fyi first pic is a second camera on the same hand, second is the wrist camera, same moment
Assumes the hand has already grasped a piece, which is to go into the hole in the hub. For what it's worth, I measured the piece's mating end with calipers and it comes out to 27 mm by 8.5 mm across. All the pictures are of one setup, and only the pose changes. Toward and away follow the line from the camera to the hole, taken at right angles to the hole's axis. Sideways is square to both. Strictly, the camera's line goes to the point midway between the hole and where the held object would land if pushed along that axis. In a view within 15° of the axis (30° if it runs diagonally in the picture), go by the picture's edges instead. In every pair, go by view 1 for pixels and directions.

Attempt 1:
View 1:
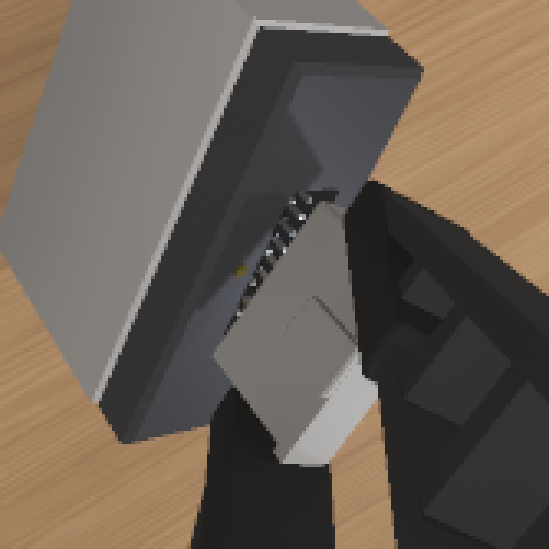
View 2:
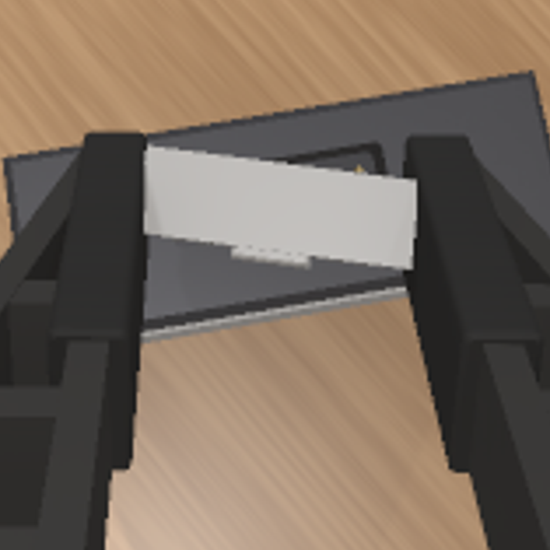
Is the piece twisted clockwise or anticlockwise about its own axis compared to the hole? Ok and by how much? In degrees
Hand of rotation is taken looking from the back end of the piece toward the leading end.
17° clockwise

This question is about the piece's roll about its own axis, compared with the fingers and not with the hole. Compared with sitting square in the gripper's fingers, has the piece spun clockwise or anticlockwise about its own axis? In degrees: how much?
7° clockwise

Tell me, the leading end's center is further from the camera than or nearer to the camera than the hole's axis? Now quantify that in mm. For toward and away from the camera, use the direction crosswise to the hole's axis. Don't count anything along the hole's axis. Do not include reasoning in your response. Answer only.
3.2 mm nearer

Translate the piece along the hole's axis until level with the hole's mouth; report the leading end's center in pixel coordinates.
(265,261)

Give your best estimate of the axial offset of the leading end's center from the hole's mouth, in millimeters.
4.8

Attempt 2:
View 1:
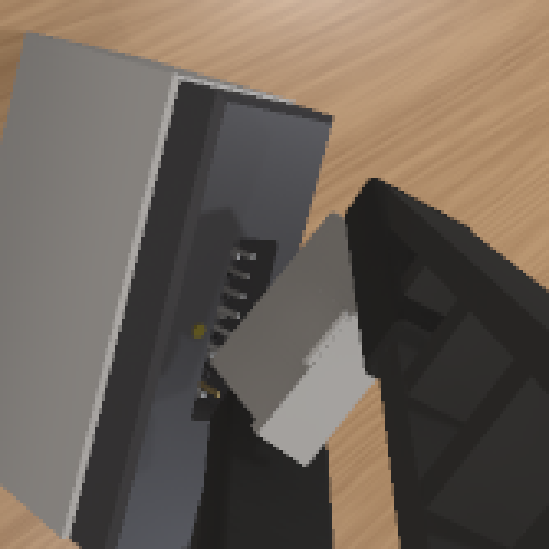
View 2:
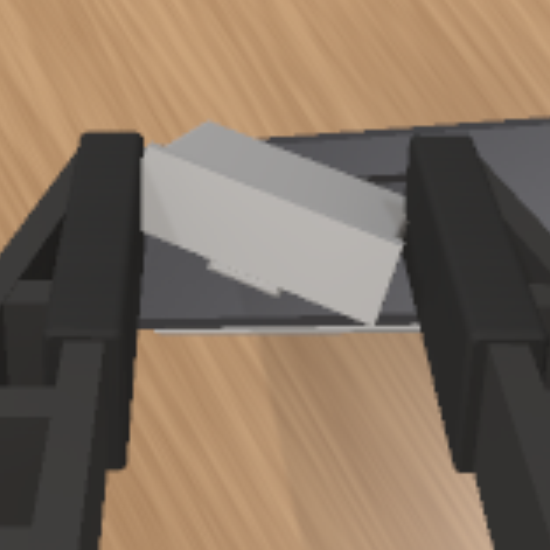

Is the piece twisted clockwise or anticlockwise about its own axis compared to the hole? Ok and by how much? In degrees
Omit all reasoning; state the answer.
25° clockwise

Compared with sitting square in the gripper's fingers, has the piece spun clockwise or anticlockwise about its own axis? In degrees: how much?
17° clockwise

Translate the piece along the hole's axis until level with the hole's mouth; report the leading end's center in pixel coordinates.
(256,285)

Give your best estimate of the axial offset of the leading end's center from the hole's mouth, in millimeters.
7.0

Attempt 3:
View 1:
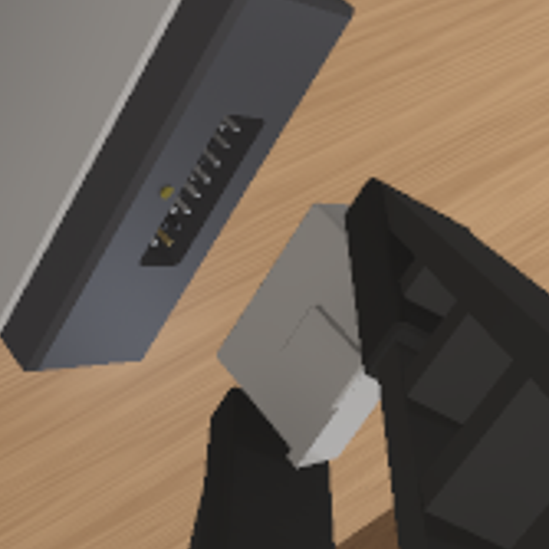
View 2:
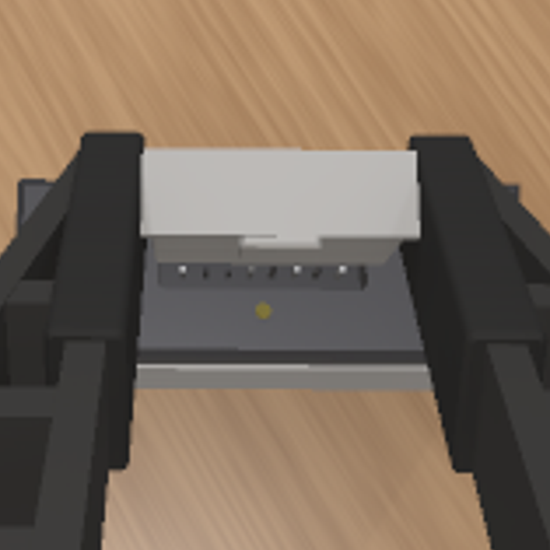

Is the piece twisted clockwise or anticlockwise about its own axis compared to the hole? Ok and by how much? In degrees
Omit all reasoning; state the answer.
0°

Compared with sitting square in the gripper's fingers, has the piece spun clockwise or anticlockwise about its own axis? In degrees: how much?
0°

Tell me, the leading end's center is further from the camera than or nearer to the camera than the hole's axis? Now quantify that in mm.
0.0 mm

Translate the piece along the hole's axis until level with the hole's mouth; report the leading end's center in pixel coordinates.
(201,193)

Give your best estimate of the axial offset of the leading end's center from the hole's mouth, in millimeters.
19.4

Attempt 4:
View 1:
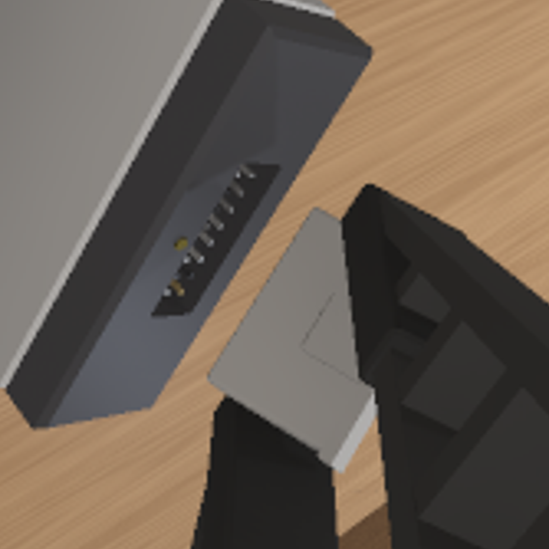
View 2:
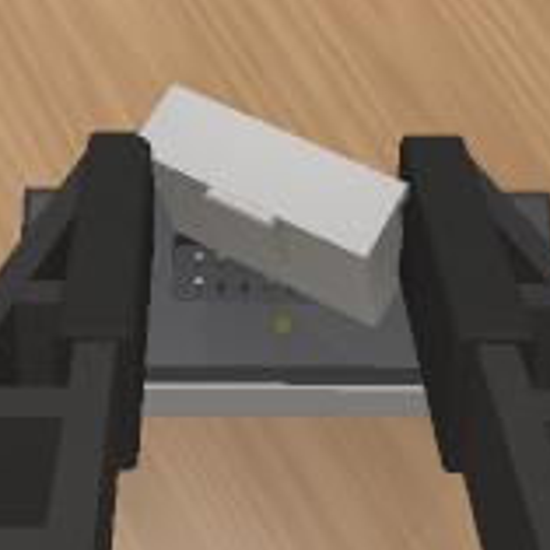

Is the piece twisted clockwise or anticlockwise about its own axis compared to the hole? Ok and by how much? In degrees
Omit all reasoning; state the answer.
30° clockwise

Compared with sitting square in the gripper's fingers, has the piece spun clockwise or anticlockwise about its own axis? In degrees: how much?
31° clockwise

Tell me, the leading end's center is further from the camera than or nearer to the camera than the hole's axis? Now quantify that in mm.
0.1 mm nearer

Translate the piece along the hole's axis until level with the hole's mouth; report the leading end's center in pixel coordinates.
(214,242)

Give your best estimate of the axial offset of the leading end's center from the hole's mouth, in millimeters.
11.8

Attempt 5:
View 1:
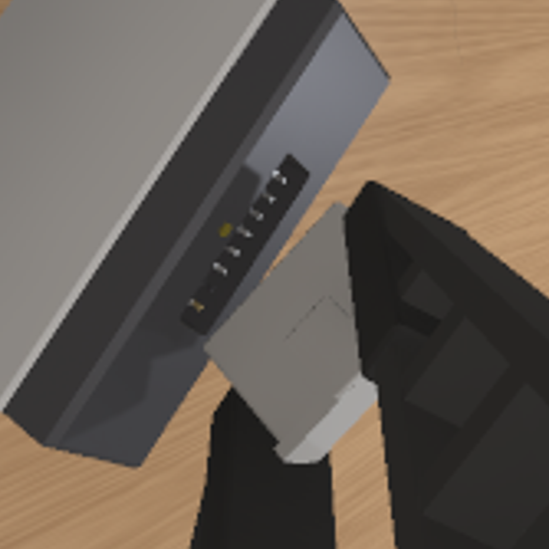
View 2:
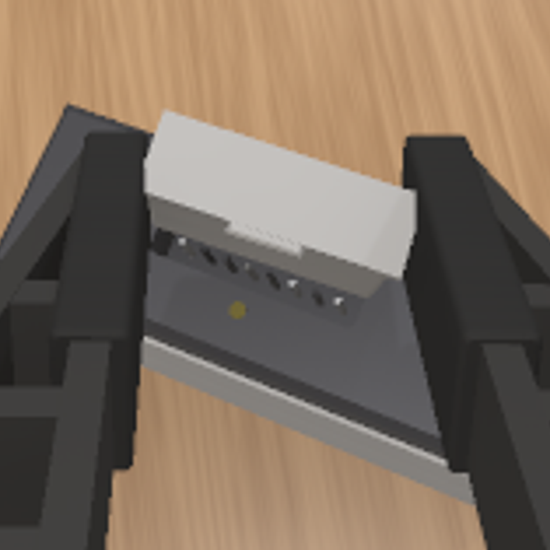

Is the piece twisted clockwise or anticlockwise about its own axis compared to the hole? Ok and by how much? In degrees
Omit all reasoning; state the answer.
4° anticlockwise

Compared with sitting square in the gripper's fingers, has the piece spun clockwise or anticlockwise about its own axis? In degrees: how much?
18° clockwise

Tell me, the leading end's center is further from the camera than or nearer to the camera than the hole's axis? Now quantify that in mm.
2.2 mm further

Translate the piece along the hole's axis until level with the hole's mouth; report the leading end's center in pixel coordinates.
(247,259)

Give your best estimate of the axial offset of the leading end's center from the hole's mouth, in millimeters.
6.3

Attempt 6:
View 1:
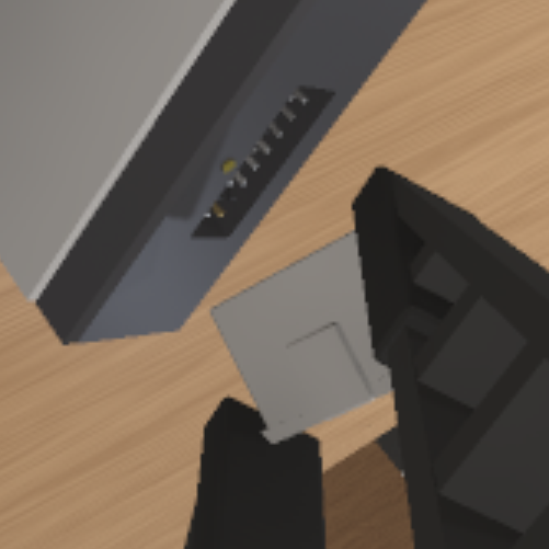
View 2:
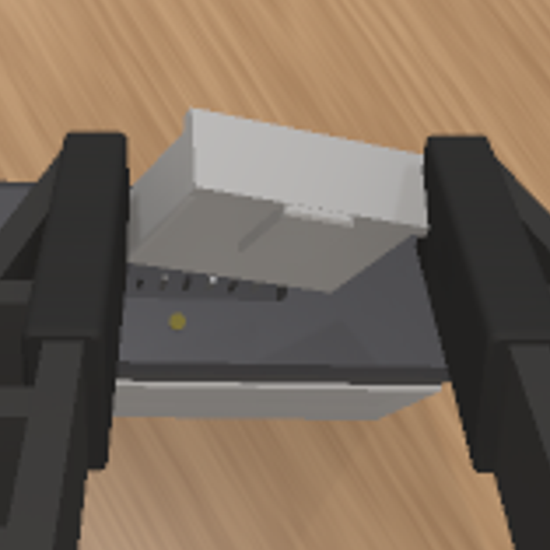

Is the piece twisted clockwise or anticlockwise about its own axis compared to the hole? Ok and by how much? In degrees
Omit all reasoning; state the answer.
0°

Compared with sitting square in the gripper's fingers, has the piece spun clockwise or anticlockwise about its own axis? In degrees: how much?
4° anticlockwise

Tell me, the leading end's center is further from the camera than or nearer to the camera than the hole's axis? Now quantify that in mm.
1.9 mm further

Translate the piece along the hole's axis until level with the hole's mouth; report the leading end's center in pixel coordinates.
(239,193)

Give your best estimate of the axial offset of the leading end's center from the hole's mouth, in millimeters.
13.4
